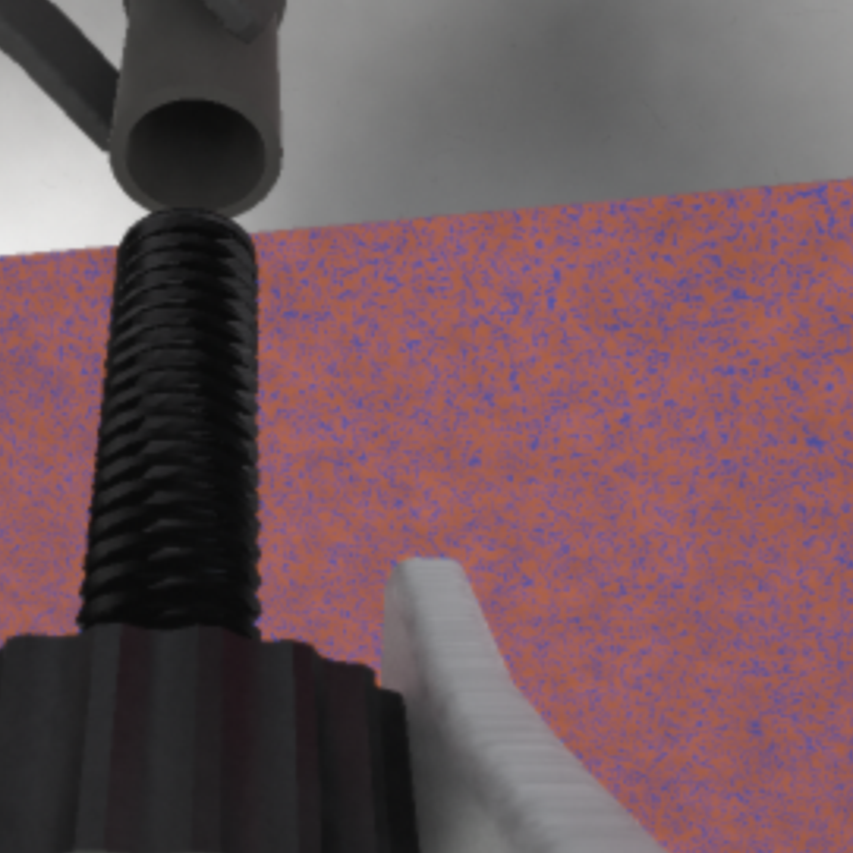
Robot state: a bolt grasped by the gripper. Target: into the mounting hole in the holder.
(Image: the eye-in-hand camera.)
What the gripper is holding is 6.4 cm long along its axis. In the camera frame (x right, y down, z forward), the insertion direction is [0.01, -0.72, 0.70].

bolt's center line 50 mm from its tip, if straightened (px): (162, 695)

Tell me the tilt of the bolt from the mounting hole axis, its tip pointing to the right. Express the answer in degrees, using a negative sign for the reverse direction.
0
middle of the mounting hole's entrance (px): (195, 158)
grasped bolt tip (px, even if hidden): (188, 253)
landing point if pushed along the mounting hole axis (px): (193, 160)

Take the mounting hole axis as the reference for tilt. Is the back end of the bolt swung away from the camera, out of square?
Yes

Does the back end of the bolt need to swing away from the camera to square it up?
No
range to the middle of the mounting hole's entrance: 12.6 cm

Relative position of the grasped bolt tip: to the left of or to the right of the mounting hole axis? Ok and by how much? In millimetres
left, 0.2 mm

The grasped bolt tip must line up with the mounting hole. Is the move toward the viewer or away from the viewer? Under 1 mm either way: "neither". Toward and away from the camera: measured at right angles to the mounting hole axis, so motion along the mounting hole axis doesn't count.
neither
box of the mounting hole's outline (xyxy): [124, 99, 265, 211]
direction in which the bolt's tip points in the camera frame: [0.01, -0.76, 0.64]
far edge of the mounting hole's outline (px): (192, 211)
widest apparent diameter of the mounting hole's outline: 142 px
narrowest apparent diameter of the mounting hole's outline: 112 px
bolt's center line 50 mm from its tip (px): (164, 713)
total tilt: 4°
